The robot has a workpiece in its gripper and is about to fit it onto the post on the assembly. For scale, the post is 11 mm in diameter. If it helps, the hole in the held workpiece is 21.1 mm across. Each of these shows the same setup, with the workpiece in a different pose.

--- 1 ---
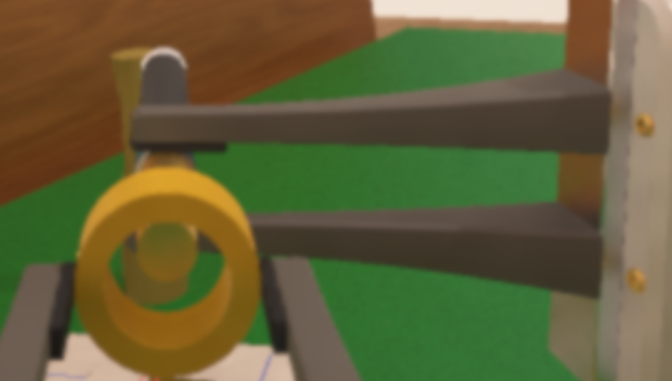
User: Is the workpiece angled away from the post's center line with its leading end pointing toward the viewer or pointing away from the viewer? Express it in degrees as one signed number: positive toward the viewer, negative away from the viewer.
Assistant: 0

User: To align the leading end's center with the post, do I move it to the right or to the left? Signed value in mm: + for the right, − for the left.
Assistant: 0

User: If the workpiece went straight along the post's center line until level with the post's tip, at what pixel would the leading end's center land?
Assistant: (166, 250)

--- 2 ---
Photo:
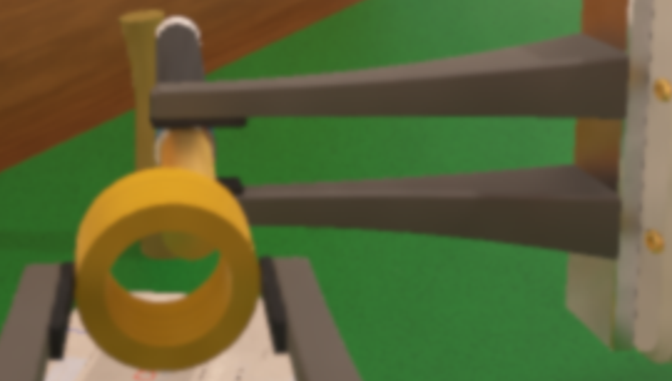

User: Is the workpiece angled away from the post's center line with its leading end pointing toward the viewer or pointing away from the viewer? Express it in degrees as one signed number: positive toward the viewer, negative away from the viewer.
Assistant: 6

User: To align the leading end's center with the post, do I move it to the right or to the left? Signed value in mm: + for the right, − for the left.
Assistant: 5

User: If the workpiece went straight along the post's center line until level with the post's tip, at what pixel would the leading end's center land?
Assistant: (163, 241)

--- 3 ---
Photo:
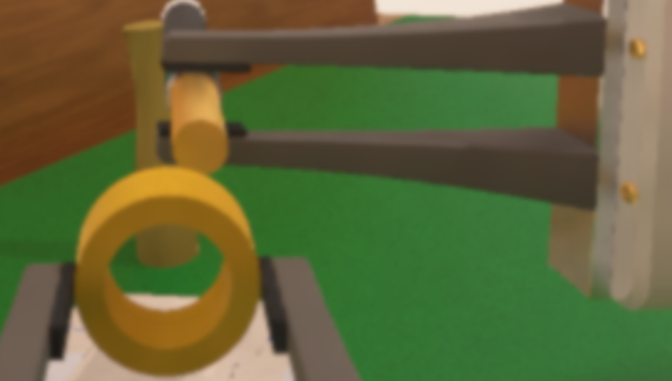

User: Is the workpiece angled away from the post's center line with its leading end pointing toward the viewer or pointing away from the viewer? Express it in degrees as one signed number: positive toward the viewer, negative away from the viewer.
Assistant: 2

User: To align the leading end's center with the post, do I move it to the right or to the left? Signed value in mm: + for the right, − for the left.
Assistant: 8

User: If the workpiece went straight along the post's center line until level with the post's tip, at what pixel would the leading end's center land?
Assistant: (165, 212)

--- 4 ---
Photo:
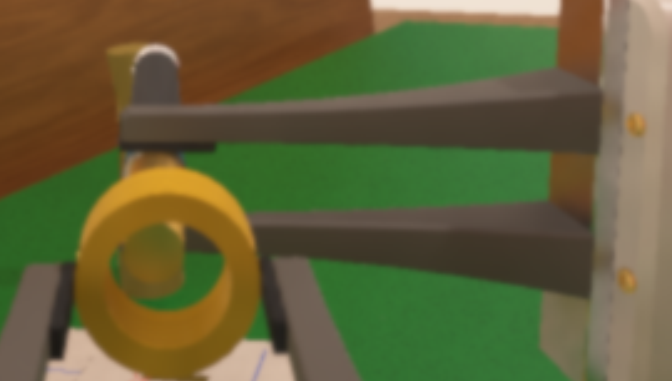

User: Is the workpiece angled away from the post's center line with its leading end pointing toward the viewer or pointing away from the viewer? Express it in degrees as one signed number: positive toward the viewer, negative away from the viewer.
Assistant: 0

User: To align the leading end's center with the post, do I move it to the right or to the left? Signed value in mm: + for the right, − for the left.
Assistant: -2

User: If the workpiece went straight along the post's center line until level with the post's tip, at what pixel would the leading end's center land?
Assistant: (167, 252)

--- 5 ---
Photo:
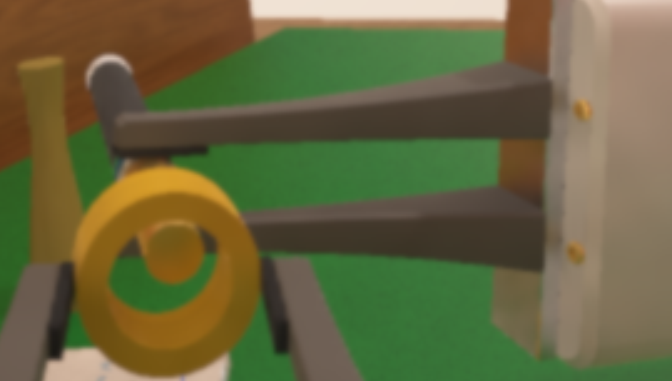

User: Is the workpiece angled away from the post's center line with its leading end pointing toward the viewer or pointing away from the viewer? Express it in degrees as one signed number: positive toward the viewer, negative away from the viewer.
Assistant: 0

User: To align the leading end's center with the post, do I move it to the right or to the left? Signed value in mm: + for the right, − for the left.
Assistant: 2

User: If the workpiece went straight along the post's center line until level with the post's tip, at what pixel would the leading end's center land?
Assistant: (156, 243)
